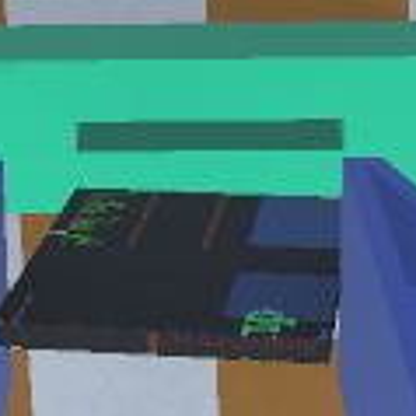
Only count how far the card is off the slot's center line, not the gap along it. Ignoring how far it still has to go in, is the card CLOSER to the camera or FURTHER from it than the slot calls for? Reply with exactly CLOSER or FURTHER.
FURTHER
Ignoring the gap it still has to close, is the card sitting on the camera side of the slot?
No
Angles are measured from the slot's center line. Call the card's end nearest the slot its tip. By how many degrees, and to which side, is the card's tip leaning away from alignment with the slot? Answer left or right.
8 degrees, right
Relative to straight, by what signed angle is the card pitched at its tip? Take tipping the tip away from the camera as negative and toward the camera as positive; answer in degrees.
-2°
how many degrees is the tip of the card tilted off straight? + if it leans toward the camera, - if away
-2°
